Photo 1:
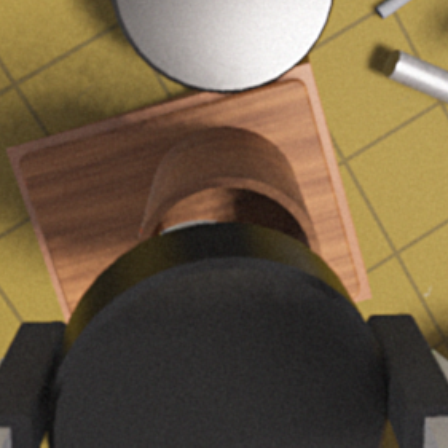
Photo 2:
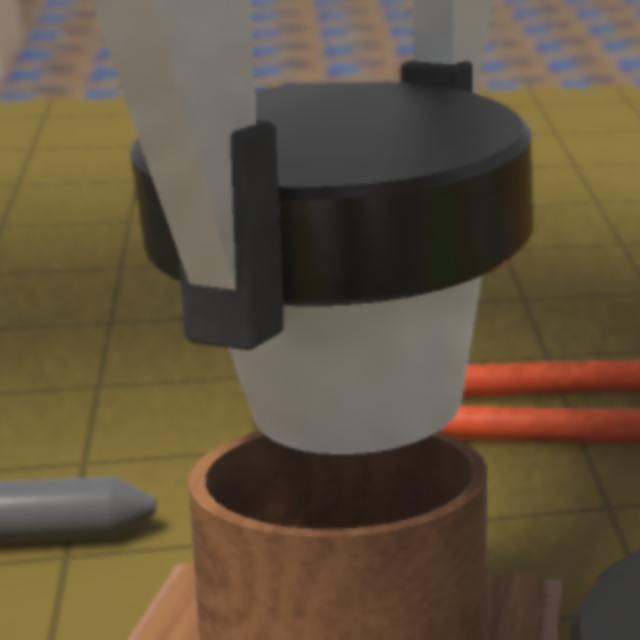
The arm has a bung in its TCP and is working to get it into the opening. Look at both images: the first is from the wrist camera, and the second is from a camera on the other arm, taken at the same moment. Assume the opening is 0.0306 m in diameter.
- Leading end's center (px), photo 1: [199, 287]
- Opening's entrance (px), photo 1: [228, 268]
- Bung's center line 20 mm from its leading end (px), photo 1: [212, 357]
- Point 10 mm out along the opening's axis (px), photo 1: [229, 296]
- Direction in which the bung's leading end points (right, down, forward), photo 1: [-0.14, -0.16, 0.98]
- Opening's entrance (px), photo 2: [341, 472]
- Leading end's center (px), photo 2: [358, 405]
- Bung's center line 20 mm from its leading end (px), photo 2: [345, 246]
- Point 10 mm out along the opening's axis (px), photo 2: [338, 392]
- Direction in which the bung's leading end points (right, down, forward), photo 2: [-0.01, 0.90, 0.44]
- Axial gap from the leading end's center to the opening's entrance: 7 mm
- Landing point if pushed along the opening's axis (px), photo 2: [359, 456]
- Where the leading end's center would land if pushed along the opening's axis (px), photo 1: [200, 268]
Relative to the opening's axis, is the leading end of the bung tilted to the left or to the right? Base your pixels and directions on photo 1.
Left
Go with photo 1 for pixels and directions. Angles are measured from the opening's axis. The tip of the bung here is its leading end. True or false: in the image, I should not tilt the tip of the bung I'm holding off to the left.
True
